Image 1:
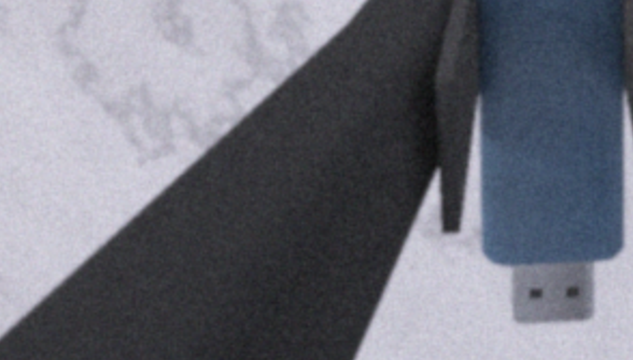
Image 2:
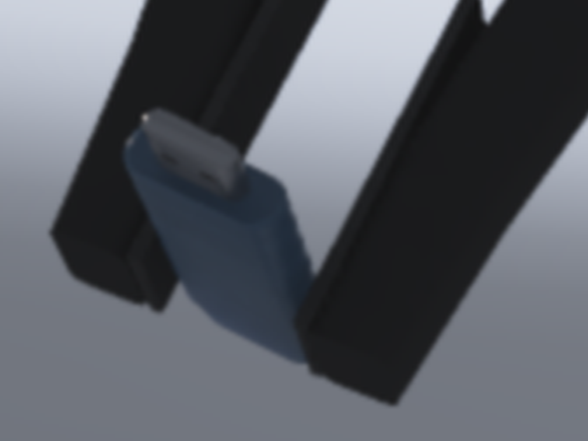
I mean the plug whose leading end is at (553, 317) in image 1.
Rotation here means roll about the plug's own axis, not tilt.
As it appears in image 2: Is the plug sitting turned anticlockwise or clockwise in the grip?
clockwise

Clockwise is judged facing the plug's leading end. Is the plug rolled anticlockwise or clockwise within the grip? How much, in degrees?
5 deg clockwise

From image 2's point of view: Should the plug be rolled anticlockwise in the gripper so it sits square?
yes

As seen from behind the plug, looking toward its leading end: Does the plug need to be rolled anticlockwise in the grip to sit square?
no
